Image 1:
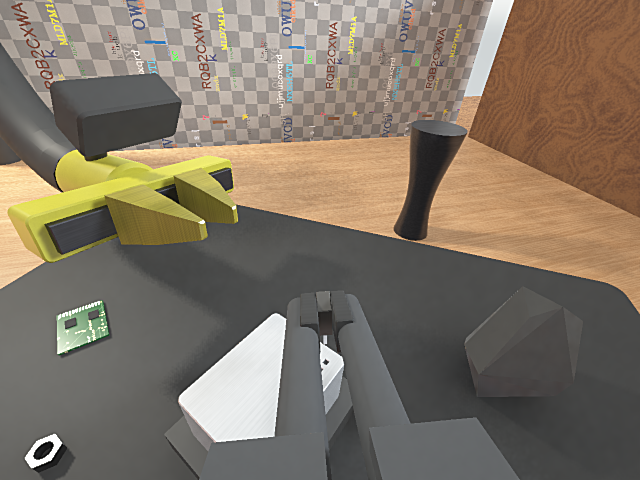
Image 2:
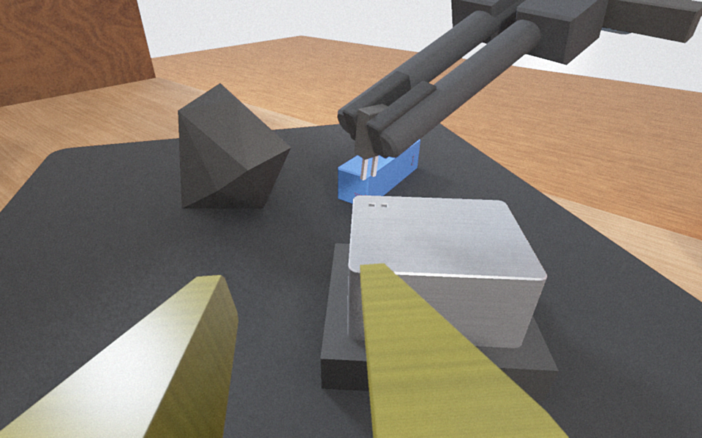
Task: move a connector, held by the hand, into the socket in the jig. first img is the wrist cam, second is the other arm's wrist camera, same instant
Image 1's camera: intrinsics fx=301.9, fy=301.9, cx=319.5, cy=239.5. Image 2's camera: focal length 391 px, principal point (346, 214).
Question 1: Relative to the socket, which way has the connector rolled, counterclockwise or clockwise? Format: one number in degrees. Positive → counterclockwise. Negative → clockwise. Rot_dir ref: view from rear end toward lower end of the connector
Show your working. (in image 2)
Across its lower end, its midline runs from (361, 179) to (374, 175)
Matched to the socket, that would run from (359, 176) to (376, 178)
So it's rolled about 41° counterclockwise
Final answer: 41

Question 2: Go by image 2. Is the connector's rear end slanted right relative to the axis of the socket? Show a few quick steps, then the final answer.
Lower end at (368, 177)
20 mm back along its center line: (374, 127)
If it were straight, that would be at (370, 126)
The difference has a component of 3.9 px right
At about 2.83 px/mm, that's 3.9 / 2.83 = 1.4 mm
Its rear end leans asin(1.4 / 20) = 4° that way, so its lower end points left
Final answer: Yes

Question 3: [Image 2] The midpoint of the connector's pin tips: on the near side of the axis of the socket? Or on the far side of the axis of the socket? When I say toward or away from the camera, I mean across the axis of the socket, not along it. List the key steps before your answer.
Image 2: lower end at (368, 177), socket at (378, 204)
Image 1: lower end at (324, 338), socket at (322, 365)
Let g be the gap along the axis, d the offset away from image 2's camera, and s the offset to the right in image 2
s ≈ -4.6 mm
In image 2 it looks 10.4 mm out along the axis: 0.86 g + 0.51 d + 0.01 s = 10.4
In image 1 it looks -0.4 mm across the axis (right is positive): 0.84 d - 0.54 s = -0.4
Solving: g = 14.2 mm, d = -3.4 mm
Final answer: Near side

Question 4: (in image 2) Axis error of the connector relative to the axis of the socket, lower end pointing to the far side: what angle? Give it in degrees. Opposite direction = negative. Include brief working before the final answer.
Lower end at (368, 177)
20 mm back along its center line: (374, 127)
If it were straight, that would be at (370, 126)
The difference has a component of 0.9 px to the near side
At about 0.98 px/mm, that's 0.9 / 0.98 = 0.9 mm
Its rear end leans asin(0.9 / 20) = 3° that way, so its lower end points to the far side
Final answer: 3
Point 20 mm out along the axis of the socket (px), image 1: (325, 340)
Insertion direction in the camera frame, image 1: [-0.05, 0.81, 0.59]
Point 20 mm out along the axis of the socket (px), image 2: (381, 159)
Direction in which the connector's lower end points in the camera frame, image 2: [-0.08, 0.81, 0.58]
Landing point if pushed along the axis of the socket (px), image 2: (366, 208)
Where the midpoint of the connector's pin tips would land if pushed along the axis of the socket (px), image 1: (323, 355)
